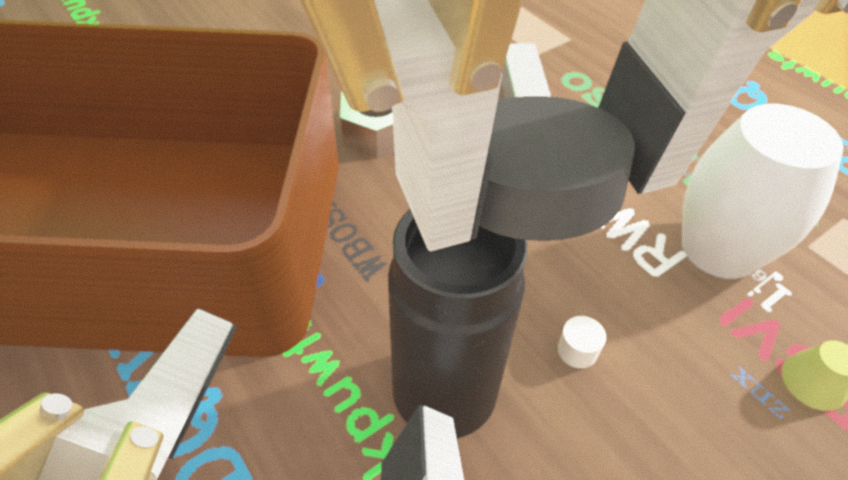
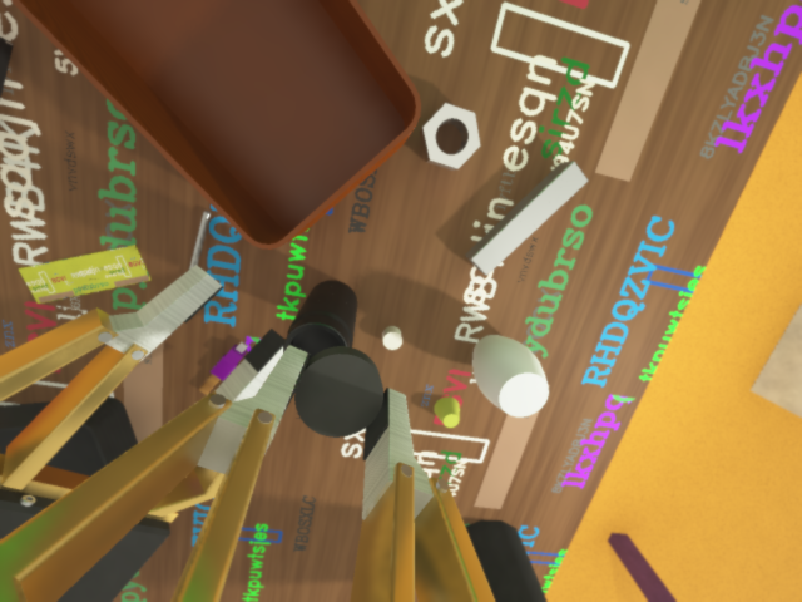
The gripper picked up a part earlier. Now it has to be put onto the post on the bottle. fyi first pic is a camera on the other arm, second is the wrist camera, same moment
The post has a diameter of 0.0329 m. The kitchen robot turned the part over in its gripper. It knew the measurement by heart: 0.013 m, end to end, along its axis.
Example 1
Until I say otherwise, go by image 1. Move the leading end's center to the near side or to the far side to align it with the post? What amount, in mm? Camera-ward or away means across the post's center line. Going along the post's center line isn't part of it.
6.4 mm to the near side
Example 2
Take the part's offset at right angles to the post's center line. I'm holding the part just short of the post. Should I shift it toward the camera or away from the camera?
I should shift it toward the camera.
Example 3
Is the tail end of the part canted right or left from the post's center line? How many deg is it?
6° left
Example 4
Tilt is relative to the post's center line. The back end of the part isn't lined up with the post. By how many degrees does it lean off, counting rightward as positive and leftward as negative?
-6°
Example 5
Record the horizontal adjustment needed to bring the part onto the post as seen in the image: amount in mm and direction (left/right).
15.2 mm left
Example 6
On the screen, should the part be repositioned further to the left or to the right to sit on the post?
It should be repositioned further to the left.
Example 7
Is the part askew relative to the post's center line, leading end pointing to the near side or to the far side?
near side
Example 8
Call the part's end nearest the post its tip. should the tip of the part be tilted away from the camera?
yes
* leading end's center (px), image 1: x=535, y=186
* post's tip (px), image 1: x=460, y=240
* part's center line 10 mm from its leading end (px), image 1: x=538, y=148
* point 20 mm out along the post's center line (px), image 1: x=466, y=181
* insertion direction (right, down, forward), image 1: [-0.02, 0.64, 0.77]
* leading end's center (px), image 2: x=340, y=385
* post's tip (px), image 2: x=315, y=353
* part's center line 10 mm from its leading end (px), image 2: x=340, y=393
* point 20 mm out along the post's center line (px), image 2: x=308, y=373
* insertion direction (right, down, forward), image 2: [-0.08, -0.31, 0.95]
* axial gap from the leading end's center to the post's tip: 15.4 mm
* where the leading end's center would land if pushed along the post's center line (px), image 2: x=342, y=369
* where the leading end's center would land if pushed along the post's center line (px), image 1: x=525, y=230
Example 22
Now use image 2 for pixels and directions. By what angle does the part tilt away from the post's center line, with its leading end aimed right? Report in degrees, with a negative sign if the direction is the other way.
-2
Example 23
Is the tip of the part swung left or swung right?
It's swung left.
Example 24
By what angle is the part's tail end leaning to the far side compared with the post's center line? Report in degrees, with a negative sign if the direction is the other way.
-11
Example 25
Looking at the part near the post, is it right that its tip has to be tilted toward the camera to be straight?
Yes
